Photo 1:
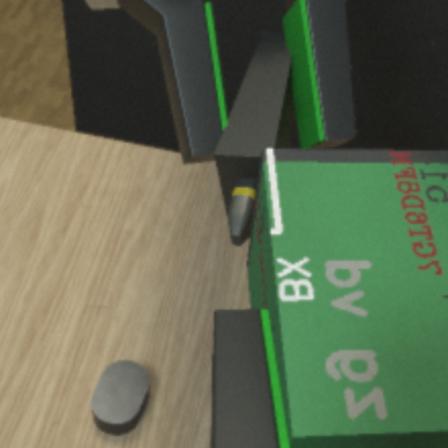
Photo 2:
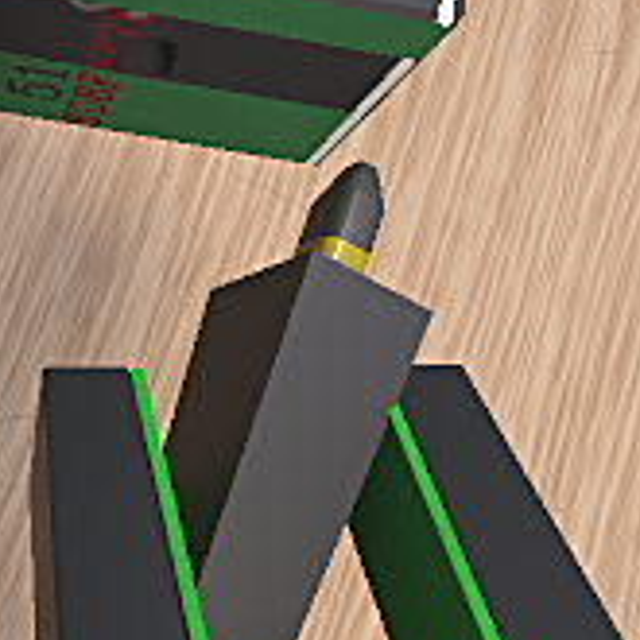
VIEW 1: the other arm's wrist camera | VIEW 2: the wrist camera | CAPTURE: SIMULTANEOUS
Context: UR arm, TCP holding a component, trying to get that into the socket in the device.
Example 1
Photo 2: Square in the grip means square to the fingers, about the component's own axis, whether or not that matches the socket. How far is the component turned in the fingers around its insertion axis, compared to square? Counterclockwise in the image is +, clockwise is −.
-12°

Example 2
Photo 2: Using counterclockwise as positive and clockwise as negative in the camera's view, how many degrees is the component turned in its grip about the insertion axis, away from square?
-12°

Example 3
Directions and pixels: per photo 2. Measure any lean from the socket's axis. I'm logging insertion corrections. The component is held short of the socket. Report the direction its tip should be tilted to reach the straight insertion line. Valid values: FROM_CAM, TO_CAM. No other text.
TO_CAM

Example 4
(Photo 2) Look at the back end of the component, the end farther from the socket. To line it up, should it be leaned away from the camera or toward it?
Away

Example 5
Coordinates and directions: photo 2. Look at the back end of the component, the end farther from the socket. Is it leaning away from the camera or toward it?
Toward it

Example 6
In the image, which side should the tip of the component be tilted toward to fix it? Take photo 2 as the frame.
Left

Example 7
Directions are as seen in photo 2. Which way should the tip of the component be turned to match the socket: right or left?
Left

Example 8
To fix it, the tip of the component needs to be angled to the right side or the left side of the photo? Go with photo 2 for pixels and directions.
It needs to be angled to the left side.

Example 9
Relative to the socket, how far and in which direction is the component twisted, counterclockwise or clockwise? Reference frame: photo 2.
It's twisted 11° clockwise.

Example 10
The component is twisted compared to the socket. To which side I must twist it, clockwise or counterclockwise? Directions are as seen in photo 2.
Counterclockwise

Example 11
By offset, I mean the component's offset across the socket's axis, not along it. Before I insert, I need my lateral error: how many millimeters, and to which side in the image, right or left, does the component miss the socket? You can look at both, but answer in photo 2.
20.4 mm, right

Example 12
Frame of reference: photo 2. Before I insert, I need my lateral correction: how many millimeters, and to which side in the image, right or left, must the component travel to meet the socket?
20.4 mm, left

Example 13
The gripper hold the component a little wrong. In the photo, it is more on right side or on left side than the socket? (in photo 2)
Right side

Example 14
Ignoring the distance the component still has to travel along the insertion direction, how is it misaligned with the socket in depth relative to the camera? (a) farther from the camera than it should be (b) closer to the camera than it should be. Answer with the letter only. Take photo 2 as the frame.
a
